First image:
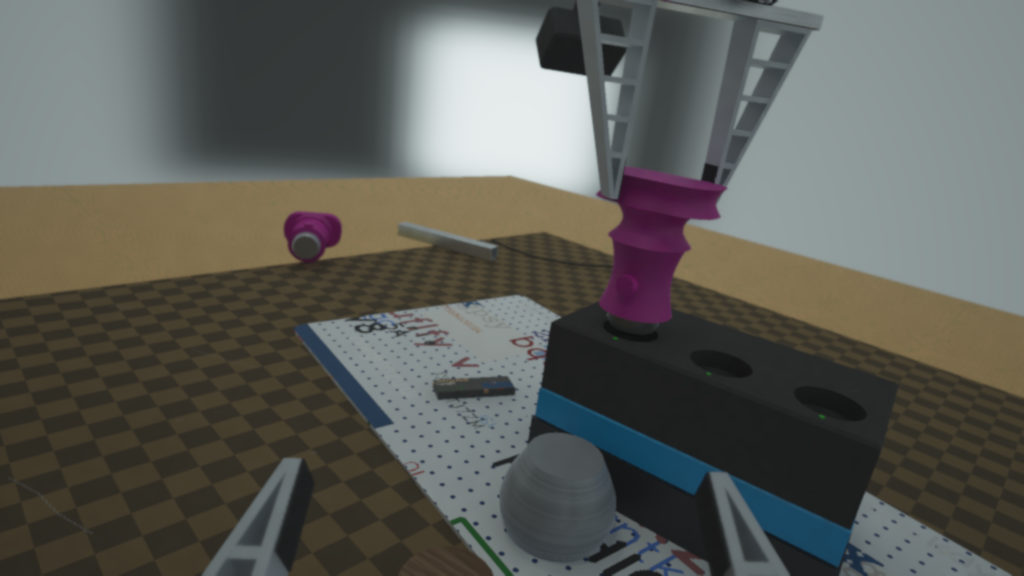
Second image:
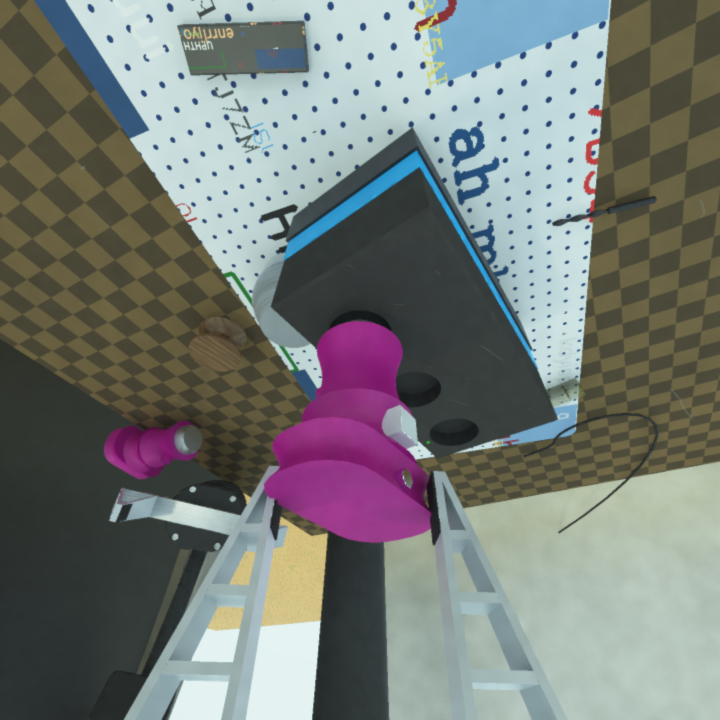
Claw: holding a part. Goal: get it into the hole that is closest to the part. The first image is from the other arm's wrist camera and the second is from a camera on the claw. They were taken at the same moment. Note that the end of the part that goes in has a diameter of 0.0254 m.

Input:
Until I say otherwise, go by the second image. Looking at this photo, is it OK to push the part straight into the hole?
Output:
Yes. It's lined up and straight, so slide it straight in.
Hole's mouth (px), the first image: (630, 330)
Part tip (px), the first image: (631, 324)
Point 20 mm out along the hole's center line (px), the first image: (638, 292)
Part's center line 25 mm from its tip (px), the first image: (641, 276)
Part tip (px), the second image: (360, 339)
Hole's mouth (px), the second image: (360, 335)
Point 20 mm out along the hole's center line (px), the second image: (359, 369)
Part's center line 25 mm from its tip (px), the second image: (358, 384)
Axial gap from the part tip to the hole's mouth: 2.8 mm
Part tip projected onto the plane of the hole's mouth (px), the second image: (360, 335)
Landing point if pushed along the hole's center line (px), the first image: (630, 330)
